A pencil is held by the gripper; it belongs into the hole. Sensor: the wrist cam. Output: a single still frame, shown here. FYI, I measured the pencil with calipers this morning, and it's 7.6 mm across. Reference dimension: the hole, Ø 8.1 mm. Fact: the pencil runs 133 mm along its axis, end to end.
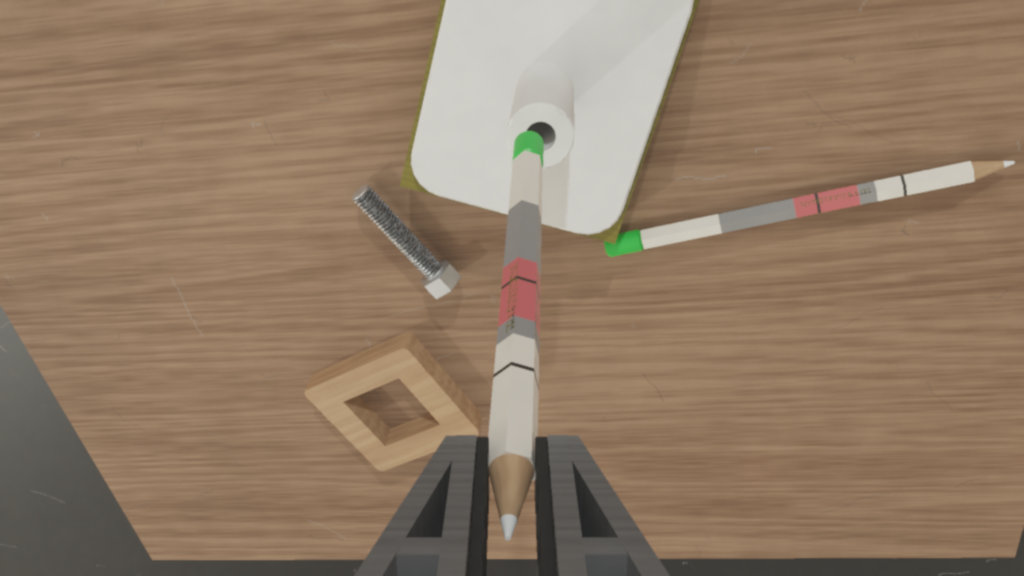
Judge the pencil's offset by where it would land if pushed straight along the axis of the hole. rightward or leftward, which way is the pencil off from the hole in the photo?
leftward

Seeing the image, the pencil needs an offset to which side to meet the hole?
The right

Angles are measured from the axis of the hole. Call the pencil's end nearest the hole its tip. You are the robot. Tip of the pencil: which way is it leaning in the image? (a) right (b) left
b

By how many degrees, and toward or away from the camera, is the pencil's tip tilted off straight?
5.1 degrees, toward the camera.
